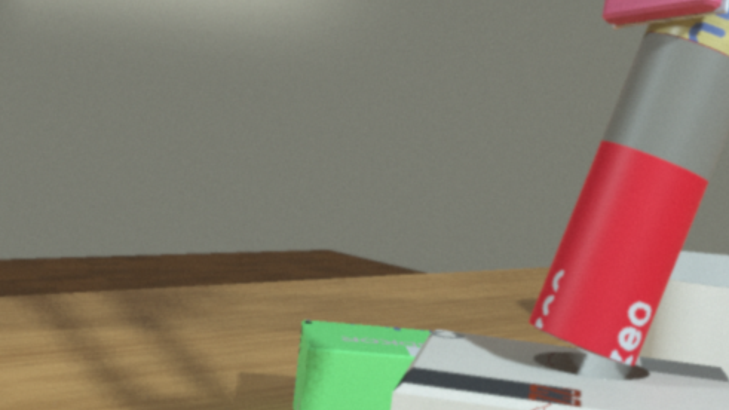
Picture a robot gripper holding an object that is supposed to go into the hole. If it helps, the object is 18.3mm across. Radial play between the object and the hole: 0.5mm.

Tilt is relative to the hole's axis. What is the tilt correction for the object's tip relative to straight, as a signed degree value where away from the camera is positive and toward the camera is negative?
+7°
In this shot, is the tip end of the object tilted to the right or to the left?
It's tilted to the left.
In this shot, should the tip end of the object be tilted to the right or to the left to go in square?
It should be tilted to the right.
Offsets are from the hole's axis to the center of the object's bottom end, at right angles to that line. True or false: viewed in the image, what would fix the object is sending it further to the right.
True
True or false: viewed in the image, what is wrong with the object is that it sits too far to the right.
False
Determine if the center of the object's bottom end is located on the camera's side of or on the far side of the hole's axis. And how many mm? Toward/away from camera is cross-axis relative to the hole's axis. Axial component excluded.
5 mm to the camera's side
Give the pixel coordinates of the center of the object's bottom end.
[580, 345]
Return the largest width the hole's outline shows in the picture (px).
117
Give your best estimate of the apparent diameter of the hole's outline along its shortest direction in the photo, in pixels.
23
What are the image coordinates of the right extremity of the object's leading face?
[633, 367]
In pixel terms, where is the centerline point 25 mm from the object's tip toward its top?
[638, 200]
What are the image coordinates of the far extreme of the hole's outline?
[592, 354]
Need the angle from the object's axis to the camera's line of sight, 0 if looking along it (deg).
87
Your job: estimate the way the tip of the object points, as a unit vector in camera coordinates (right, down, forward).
[-0.37, 0.93, 0.01]
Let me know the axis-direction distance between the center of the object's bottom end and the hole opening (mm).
4
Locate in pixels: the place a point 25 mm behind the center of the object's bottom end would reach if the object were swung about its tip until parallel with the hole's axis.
[599, 191]
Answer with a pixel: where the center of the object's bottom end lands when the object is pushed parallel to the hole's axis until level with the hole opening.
[577, 369]
